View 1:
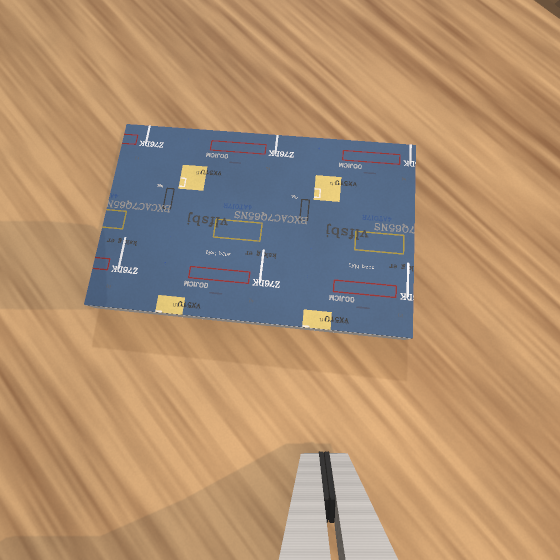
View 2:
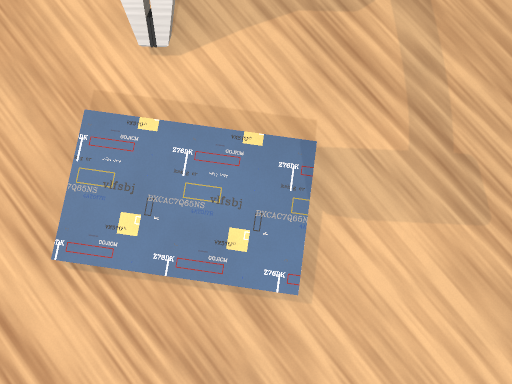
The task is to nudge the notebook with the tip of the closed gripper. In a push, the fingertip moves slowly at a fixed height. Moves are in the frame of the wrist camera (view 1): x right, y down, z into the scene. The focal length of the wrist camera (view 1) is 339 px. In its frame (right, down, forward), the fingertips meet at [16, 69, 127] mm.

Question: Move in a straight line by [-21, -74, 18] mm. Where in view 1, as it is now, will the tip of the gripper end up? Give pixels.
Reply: [269, 268]

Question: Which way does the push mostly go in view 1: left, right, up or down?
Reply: up

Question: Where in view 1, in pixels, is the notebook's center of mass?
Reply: [258, 226]

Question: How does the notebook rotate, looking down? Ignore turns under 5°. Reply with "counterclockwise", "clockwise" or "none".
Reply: none

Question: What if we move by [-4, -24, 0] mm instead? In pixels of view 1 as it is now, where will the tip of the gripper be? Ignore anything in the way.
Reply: [312, 398]
